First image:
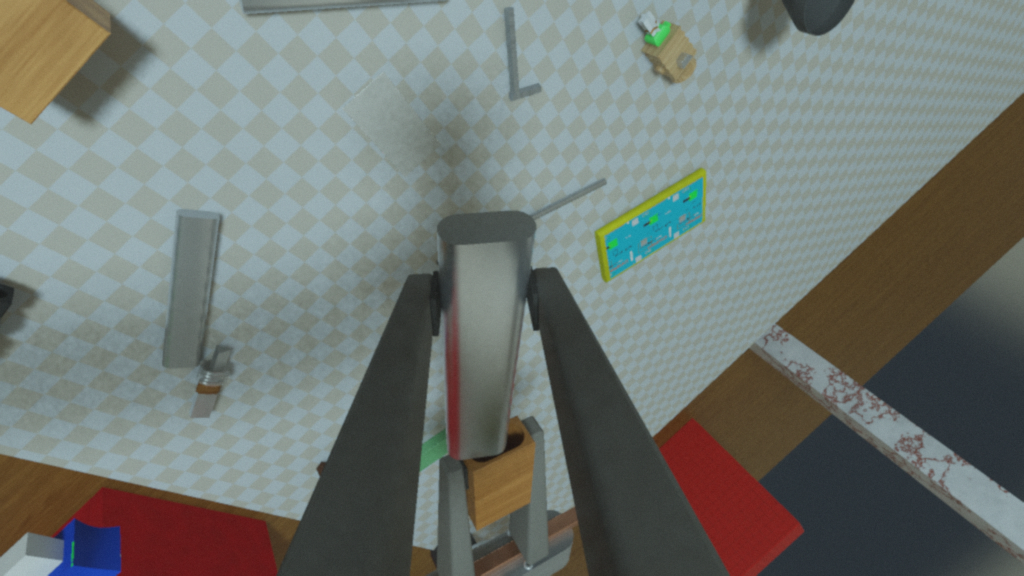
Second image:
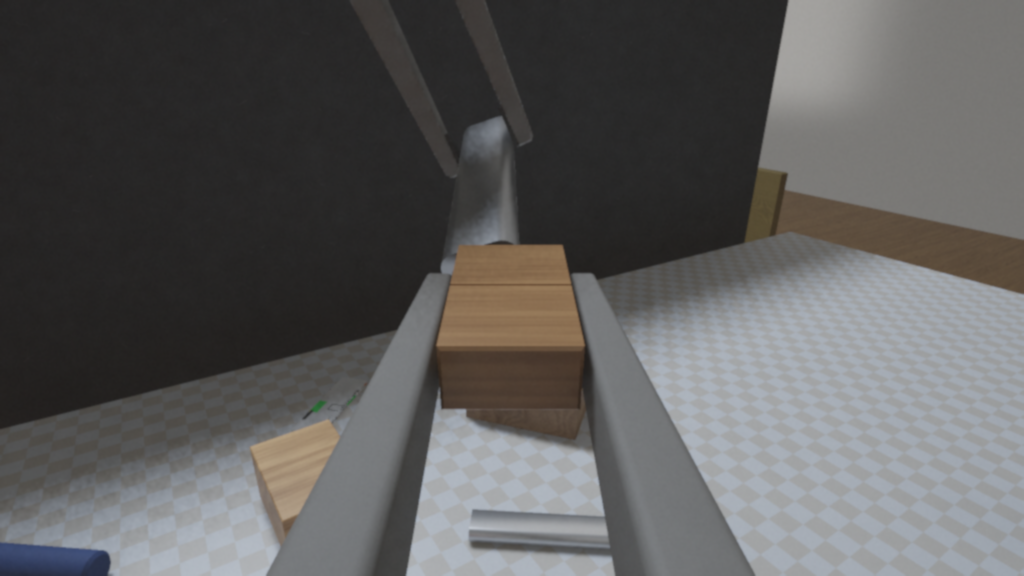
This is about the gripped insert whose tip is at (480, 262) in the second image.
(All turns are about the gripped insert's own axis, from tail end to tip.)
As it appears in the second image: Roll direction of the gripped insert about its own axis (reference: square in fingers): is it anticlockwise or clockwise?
clockwise

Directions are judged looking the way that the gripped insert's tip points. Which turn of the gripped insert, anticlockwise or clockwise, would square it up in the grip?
clockwise

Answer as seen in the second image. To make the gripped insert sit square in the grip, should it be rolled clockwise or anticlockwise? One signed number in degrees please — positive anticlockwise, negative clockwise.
+6

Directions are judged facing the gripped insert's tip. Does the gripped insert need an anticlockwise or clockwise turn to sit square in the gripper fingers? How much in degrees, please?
anticlockwise, 6°
